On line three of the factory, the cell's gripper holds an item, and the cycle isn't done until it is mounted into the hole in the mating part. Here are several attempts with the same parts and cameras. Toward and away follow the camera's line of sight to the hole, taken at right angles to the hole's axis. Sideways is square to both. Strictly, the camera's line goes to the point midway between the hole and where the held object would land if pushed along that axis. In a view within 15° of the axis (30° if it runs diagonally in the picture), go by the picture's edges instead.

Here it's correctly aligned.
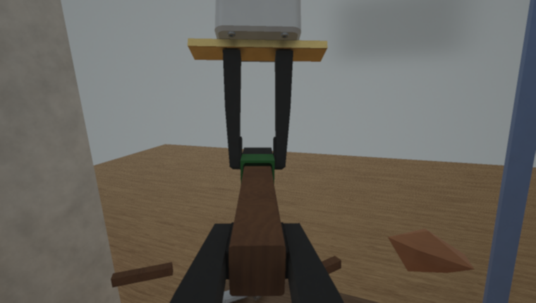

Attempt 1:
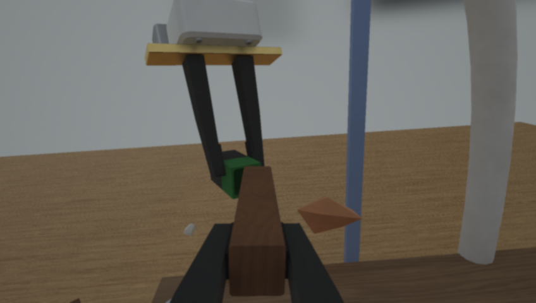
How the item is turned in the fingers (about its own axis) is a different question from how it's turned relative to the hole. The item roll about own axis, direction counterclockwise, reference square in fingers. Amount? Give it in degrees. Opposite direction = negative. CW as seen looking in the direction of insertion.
0
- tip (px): (257, 179)
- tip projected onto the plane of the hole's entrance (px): (248, 173)
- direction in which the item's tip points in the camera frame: [-0.03, -0.19, 0.98]

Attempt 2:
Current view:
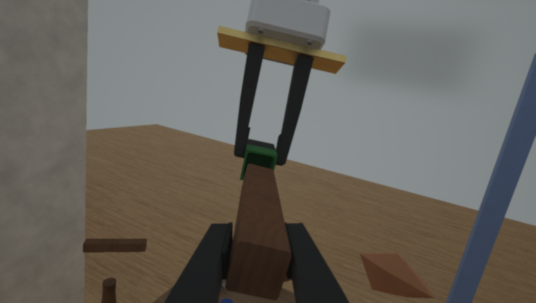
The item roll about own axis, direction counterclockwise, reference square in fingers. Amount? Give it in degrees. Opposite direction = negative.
-15
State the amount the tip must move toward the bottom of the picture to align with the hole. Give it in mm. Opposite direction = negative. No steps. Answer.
-3.0
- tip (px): (257, 179)
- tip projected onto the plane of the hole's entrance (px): (257, 172)
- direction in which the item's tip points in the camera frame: [-0.04, -0.20, 0.98]

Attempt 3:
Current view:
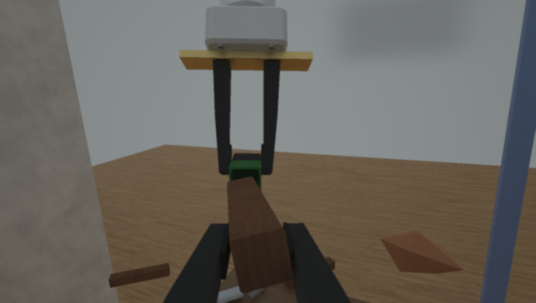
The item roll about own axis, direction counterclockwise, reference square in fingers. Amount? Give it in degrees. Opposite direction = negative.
12
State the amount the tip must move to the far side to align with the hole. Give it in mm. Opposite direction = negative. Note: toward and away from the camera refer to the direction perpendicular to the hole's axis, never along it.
-1.7
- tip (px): (242, 192)
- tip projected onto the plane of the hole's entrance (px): (243, 185)
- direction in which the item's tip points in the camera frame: [-0.15, -0.08, 0.99]

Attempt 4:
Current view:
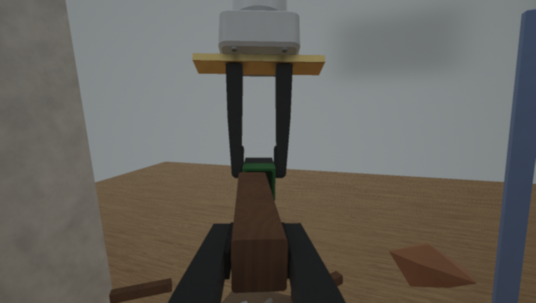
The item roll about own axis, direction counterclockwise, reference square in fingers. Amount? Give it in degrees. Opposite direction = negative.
0
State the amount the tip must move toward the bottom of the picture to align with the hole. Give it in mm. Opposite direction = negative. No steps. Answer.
1.7
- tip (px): (252, 185)
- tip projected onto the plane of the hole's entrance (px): (252, 182)
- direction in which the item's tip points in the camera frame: [-0.08, -0.14, 0.99]

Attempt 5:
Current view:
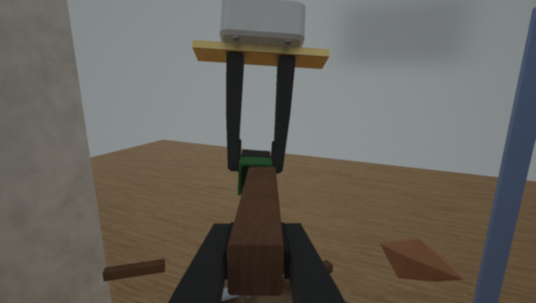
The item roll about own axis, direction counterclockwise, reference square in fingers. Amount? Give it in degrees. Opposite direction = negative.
0
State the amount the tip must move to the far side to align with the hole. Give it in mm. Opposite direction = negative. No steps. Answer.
2.1
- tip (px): (262, 180)
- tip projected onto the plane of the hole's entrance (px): (261, 176)
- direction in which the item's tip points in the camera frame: [0.00, -0.19, 0.98]

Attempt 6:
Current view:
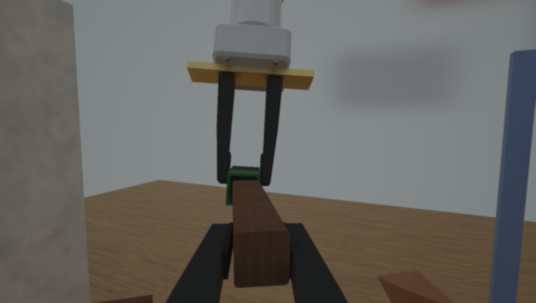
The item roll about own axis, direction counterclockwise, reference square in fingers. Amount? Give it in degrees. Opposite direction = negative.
0
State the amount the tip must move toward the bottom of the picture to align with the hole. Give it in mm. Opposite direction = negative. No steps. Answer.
-0.4
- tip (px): (246, 193)
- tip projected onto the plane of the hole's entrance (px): (246, 190)
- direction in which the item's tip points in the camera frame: [-0.12, -0.06, 0.99]

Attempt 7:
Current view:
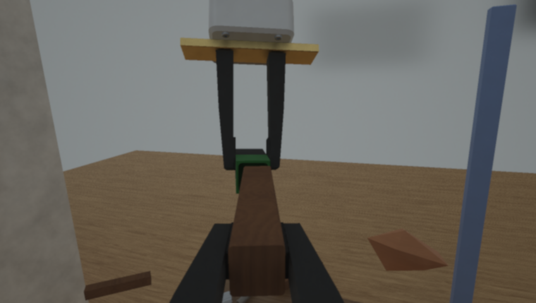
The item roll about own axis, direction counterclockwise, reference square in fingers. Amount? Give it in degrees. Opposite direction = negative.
1
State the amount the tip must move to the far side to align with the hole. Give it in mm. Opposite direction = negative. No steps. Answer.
-0.7
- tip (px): (257, 179)
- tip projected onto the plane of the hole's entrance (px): (256, 177)
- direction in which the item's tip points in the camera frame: [-0.03, -0.19, 0.98]
